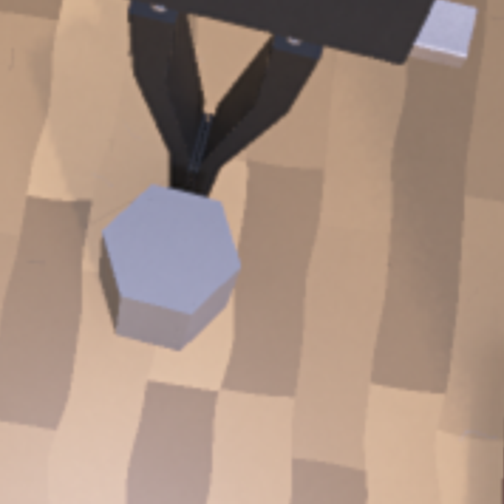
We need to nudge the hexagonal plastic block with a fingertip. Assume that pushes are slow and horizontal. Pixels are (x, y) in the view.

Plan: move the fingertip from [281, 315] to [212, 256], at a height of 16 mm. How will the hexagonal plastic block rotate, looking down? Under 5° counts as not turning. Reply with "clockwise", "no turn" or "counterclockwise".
counterclockwise
